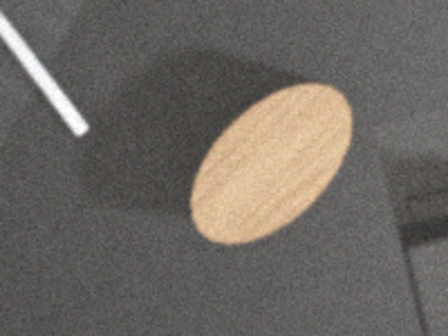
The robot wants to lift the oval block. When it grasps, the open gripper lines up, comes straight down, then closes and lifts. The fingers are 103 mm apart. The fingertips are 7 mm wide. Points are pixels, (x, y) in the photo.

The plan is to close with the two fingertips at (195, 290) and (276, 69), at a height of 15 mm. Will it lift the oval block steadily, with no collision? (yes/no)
no
